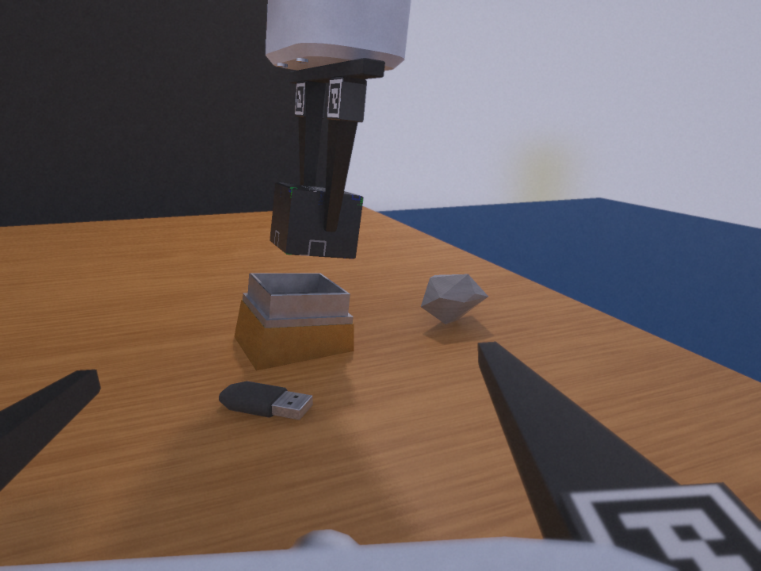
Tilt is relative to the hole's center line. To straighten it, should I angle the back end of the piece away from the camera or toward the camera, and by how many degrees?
Toward the camera, 2 degrees

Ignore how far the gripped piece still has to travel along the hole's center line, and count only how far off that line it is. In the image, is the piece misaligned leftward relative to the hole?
No

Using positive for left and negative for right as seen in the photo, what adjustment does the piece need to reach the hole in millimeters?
+5 mm

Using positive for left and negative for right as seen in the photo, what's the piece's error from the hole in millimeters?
-5 mm
